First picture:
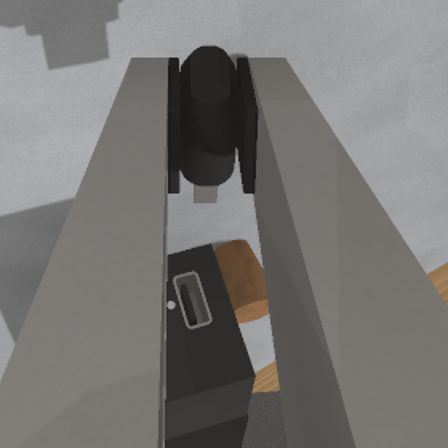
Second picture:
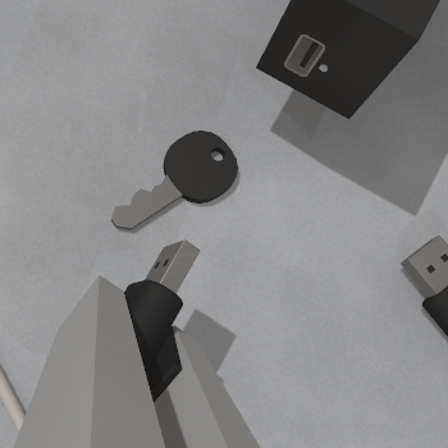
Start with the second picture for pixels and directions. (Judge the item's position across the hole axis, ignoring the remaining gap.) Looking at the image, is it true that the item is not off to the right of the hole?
Yes

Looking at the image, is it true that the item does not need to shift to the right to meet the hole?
No

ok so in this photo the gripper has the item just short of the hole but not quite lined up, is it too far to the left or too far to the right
too far to the left

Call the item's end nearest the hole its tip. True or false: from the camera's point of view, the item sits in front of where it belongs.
False

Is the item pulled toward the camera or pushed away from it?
pushed

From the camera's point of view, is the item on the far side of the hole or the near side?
The far side

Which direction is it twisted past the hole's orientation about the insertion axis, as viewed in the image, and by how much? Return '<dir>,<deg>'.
clockwise,16

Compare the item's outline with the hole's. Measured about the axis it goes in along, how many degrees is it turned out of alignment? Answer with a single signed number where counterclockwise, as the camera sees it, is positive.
-16 degrees
